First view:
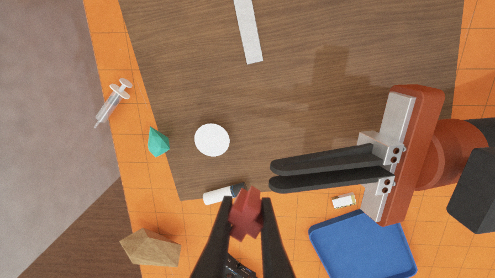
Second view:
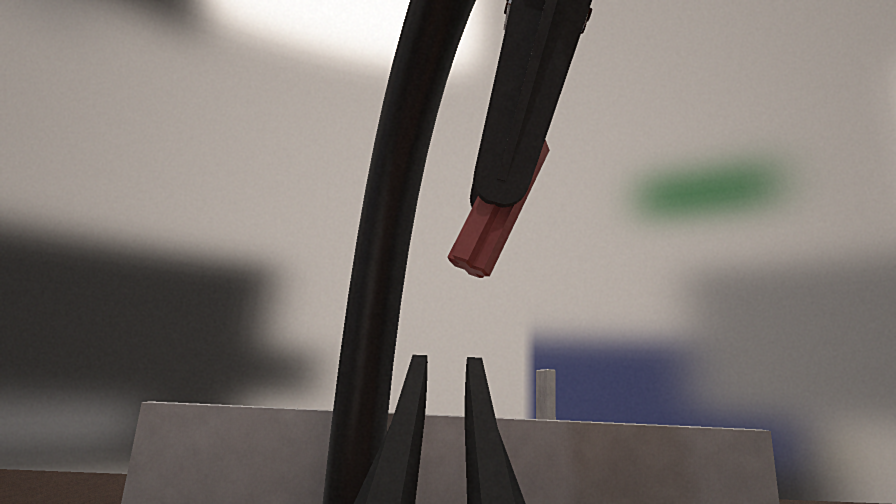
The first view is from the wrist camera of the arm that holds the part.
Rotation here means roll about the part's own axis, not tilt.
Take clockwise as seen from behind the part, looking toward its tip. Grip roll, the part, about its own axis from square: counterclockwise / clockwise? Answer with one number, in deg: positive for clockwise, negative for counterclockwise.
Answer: 29.0
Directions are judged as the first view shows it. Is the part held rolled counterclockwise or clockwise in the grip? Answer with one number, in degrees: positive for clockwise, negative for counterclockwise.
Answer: 29.0
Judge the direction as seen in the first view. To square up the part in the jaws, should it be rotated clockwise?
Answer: no
